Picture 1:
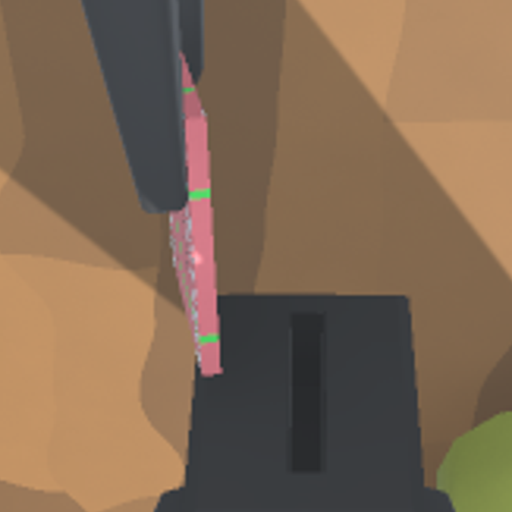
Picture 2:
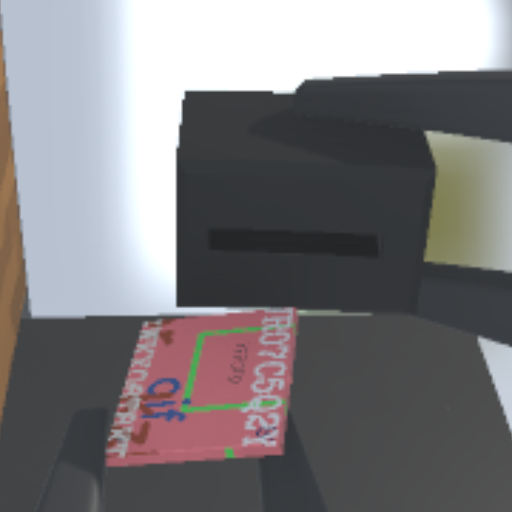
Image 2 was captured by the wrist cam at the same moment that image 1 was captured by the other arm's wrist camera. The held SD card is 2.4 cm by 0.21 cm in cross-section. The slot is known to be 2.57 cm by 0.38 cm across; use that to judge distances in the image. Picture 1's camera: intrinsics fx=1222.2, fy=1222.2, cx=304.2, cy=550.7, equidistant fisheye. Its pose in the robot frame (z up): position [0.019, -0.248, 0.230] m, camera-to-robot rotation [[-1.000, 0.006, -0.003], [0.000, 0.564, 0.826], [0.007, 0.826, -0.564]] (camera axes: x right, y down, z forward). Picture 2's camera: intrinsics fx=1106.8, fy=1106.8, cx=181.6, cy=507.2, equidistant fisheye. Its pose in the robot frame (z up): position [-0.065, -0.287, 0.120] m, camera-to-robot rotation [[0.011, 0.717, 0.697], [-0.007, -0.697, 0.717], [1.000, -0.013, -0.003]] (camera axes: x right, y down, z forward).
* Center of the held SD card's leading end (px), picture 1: (195, 315)
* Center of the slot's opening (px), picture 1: (306, 386)
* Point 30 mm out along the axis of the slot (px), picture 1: (306, 168)
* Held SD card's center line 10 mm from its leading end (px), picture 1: (190, 244)
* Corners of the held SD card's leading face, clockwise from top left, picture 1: (173, 263), (189, 260), (221, 374), (202, 377)
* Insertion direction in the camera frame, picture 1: [0.00, 0.61, 0.79]
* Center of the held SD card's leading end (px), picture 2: (220, 319)
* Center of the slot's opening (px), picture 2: (295, 243)
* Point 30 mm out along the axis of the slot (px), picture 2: (303, 363)
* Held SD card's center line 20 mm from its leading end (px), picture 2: (203, 399)
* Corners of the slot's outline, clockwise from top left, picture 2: (208, 229), (383, 236), (380, 258), (208, 251)
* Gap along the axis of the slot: 1.3 mm
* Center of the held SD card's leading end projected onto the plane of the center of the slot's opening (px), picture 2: (220, 314)
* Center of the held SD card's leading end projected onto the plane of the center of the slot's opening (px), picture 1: (196, 323)
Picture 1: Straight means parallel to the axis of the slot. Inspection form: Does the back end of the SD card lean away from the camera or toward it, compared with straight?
The back end leans 6° away from the camera.
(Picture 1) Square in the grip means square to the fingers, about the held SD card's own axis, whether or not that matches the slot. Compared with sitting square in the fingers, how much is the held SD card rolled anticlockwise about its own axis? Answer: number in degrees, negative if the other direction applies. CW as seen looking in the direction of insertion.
13
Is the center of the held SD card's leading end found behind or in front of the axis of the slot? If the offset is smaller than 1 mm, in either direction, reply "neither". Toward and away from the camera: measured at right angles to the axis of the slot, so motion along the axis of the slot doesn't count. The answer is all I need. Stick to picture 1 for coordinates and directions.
Behind
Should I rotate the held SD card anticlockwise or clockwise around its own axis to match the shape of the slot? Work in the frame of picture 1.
Clockwise
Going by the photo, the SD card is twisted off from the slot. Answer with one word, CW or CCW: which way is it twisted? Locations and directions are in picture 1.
CCW
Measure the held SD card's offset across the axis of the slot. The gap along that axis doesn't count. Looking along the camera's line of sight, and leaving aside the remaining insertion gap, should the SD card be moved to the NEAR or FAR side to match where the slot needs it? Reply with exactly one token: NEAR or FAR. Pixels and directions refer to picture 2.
NEAR
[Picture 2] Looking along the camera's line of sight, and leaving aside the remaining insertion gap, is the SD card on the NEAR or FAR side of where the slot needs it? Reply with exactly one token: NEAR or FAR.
FAR
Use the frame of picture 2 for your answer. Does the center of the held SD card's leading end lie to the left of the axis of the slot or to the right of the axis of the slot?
Left
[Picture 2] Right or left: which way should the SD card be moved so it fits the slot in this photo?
right
